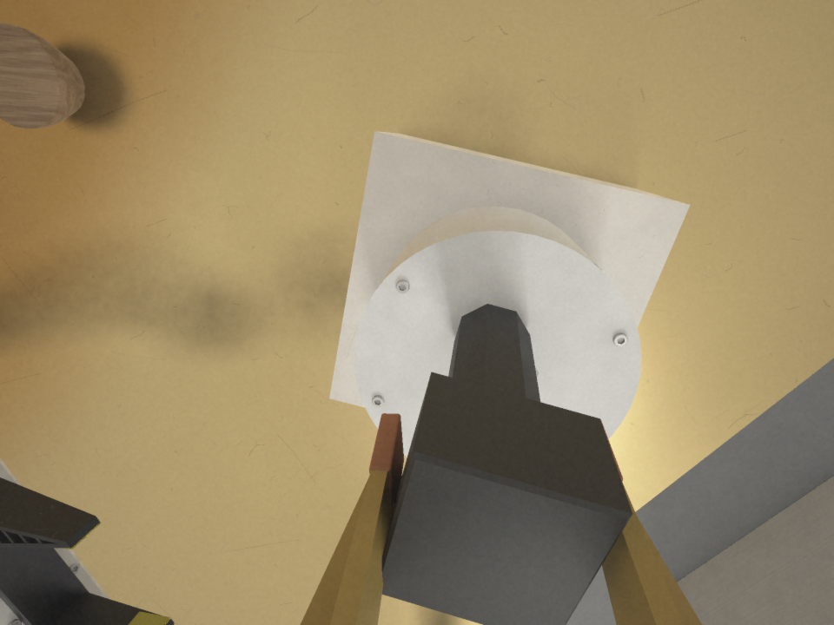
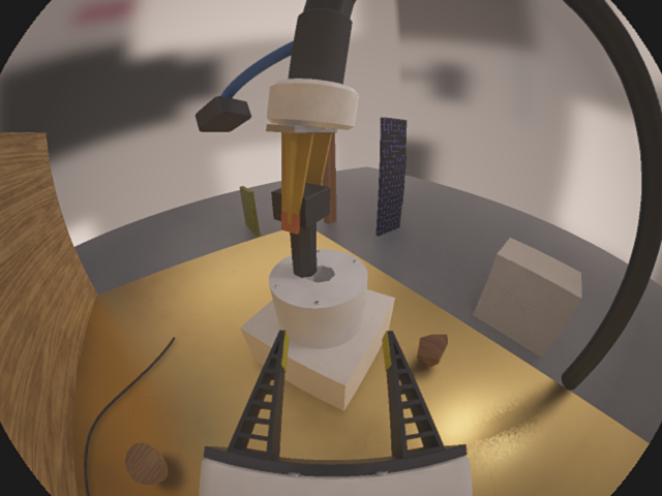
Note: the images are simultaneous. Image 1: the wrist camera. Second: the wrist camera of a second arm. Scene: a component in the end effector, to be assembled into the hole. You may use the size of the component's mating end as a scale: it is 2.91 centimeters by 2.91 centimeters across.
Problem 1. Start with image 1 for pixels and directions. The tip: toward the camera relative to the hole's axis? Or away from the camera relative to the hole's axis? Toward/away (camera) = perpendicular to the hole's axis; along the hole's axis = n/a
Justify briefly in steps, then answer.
Image 1: tip at x=491, y=338, hole at x=494, y=377
Image 2: tip at x=304, y=270, hole at x=320, y=273
Let g be the gap along the axis, d the offset away from image 1's camera, and s the offset to the right in image 1
s ≈ 0.3 mm
In image 1 it looks -16.2 mm out along the axis: 0.47 g + 0.88 d = -16.2
In image 2 it looks 5.4 mm out along the axis: 0.81 g - 0.15 d + 0.56 s = 5.4
Solving: g = 2.8 mm, d = -19.9 mm
Final answer: toward
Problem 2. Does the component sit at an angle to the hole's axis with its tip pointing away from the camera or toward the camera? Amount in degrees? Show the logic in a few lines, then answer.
Tip at x=491, y=338
50 mm back along its center line: x=490, y=408
If it were straight, that would be at x=496, y=400
The difference has a component of 7.4 px away from the camera
At about 2.73 px/mm, that's 7.4 / 2.73 = 2.7 mm
Its rear end leans asin(2.7 / 50) = 3° that way, so its tip points toward the camera
Final answer: toward, 3°
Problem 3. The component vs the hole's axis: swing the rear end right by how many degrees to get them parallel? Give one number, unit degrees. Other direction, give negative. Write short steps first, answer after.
Tip at x=491, y=338
50 mm back along its center line: x=490, y=408
If it were straight, that would be at x=496, y=400
The difference has a component of 6.8 px left
At about 3.17 px/mm, that's 6.8 / 3.17 = 2.1 mm
Its rear end leans asin(2.1 / 50) = 2° that way, so its tip points right
Final answer: 2
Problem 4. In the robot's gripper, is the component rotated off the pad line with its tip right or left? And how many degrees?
right, 3°
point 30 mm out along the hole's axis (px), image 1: x=497, y=415
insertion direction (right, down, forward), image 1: [0.12, -0.35, 0.93]
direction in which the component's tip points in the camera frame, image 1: [0.15, -0.40, 0.90]
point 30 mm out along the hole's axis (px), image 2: x=319, y=252
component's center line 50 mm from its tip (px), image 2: x=302, y=235
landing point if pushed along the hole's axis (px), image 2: x=304, y=271
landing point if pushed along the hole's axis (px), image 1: x=491, y=335
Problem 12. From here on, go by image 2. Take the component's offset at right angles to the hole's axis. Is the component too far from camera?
Yes
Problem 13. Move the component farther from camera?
No
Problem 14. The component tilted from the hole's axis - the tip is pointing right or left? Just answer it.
left
